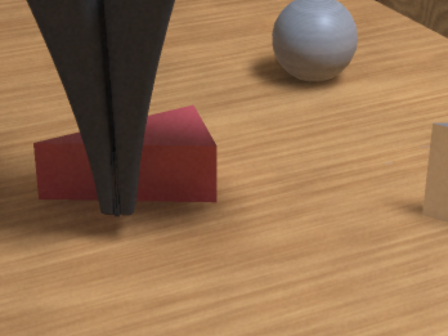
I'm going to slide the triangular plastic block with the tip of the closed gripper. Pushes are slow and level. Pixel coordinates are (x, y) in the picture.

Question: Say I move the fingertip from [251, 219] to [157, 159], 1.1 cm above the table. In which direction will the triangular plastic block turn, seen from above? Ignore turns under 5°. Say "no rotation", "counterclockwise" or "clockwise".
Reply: counterclockwise
